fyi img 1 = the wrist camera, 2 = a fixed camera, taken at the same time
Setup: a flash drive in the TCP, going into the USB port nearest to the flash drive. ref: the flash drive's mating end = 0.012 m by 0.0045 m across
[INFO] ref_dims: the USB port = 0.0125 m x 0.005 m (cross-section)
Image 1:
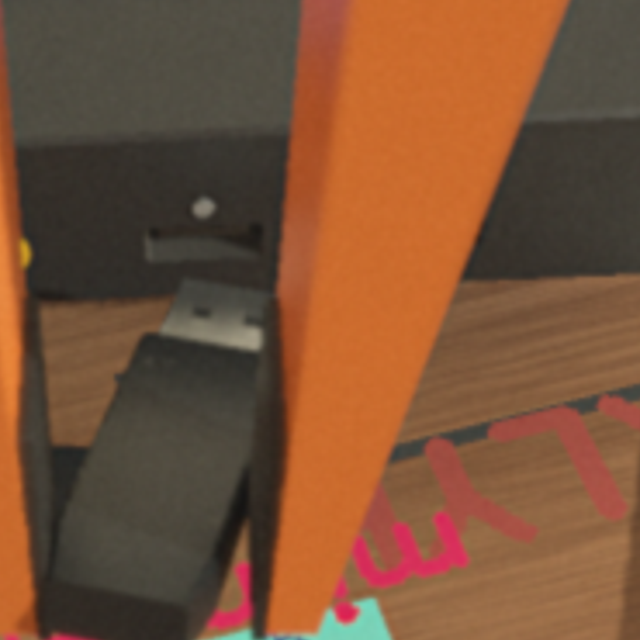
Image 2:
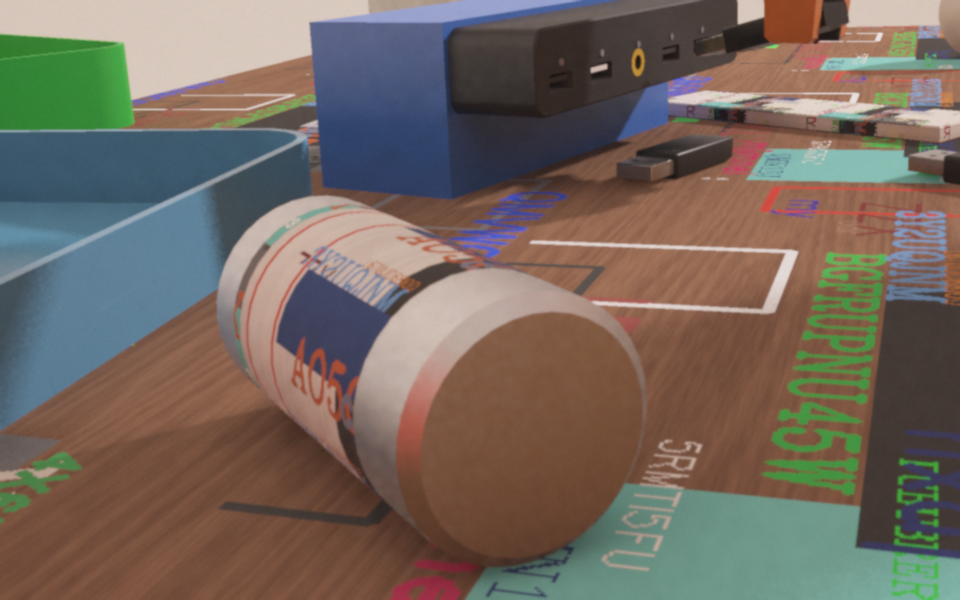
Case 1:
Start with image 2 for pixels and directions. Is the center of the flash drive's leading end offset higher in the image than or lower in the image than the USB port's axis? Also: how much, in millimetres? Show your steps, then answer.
Tip at [706, 48], USB port at [671, 53]
Gap along the axis ≈ 10.4 mm
Pushed straight in, it lands at [675, 48]
Its miss has a component of 5.8 px toward the top of the picture
Scale that way ≈ 3.24 px/mm
Offset = 5.8 / 3.24 = 1.8 mm
Answer: 1.8 mm higher
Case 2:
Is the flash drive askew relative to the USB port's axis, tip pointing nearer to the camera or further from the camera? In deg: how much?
15 deg further
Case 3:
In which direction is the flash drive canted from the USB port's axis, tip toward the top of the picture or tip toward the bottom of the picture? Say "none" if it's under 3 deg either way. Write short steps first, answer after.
Tip at [706, 48]
30 mm back along its center line: [786, 26]
If it were straight, that would be at [799, 49]
The difference has a component of 22.6 px toward the top of the picture
At about 3.46 px/mm, that's 22.6 / 3.46 = 6.5 mm
Its rear end leans asin(6.5 / 30) = 13° that way, so its tip points toward the bottom of the picture
Answer: down
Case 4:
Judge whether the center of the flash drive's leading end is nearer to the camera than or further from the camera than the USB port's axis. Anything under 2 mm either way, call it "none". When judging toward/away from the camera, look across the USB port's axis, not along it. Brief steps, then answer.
Image 2: tip at [706, 48], USB port at [671, 53]
Image 1: tip at [238, 305], USB port at [204, 242]
Let g be the gap along the axis, d the offset away from image 2's camera, and s the offset downward in image 2
s ≈ -1.8 mm
In image 2 it looks 10.7 mm out along the axis: 0.9 g + 0.43 d = 10.7
In image 1 it looks 3.3 mm across the axis (right is positive): 1.0 d - 0.09 s = 3.3
Solving: g = 10.4 mm, d = 3.1 mm
Answer: further
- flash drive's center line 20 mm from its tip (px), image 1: [193, 421]
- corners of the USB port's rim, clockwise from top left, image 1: [144, 228], [263, 223], [263, 256], [147, 261]
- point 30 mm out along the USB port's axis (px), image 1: [210, 468]
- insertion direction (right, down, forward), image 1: [0.00, -0.82, 0.57]
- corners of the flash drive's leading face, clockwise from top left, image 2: [692, 42], [717, 40], [719, 54], [695, 57]
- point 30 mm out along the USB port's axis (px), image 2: [762, 55]
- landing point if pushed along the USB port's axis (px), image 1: [235, 231]
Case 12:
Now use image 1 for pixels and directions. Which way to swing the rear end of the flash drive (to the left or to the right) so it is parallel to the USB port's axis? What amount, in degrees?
14 deg right
